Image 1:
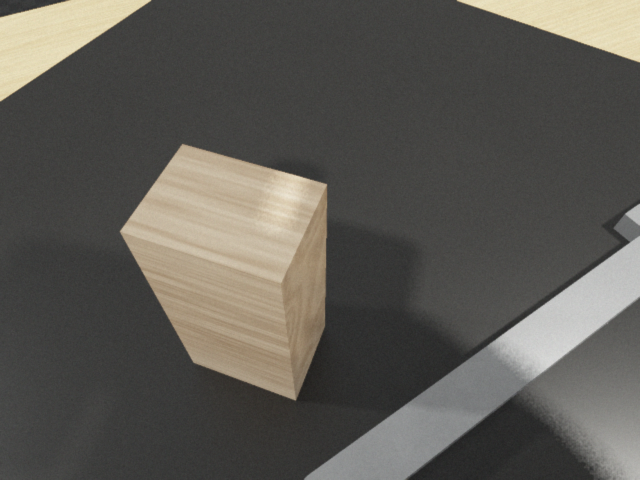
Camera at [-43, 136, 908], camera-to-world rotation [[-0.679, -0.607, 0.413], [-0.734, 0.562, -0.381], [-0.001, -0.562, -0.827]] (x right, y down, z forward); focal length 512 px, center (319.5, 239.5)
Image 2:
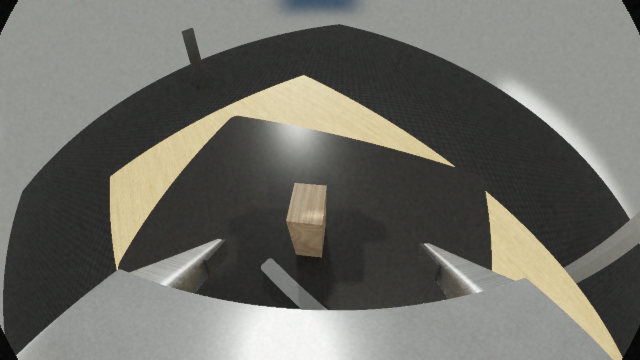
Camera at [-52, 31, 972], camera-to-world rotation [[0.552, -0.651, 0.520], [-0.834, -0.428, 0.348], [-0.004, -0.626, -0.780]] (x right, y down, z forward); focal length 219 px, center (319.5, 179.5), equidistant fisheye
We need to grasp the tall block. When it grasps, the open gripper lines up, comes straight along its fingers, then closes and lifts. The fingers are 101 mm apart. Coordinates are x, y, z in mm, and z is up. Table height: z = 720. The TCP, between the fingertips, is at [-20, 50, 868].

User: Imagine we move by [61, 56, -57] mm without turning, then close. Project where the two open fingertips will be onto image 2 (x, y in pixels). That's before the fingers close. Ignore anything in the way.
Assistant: [255, 188] and [362, 190]

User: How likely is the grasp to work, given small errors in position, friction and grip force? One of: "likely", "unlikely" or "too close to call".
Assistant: too close to call
